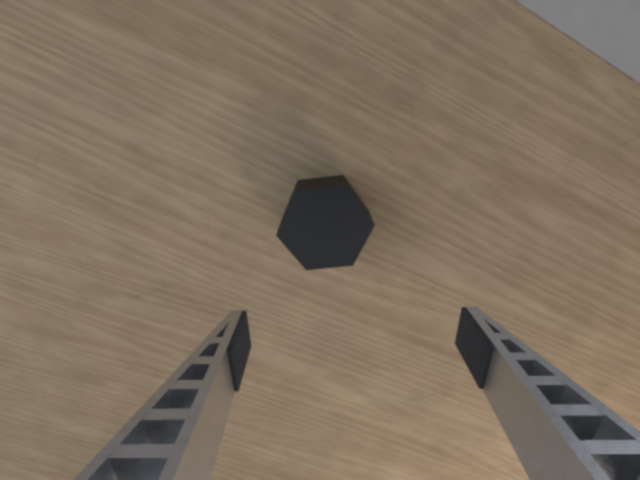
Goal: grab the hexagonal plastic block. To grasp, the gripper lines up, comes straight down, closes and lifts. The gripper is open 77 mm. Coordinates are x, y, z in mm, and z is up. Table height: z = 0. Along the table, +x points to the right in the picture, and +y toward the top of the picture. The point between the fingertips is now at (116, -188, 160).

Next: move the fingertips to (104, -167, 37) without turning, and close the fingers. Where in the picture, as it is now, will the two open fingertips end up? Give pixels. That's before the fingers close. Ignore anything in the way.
(266, 187) and (376, 185)

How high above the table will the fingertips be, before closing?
37 mm

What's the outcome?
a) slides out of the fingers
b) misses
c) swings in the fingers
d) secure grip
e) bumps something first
b
